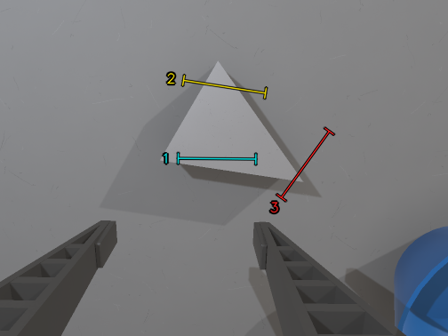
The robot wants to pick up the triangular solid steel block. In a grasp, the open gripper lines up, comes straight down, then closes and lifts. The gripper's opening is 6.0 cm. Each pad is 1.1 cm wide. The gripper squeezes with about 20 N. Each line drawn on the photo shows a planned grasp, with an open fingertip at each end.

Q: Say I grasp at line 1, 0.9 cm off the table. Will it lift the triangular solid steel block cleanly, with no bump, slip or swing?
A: No
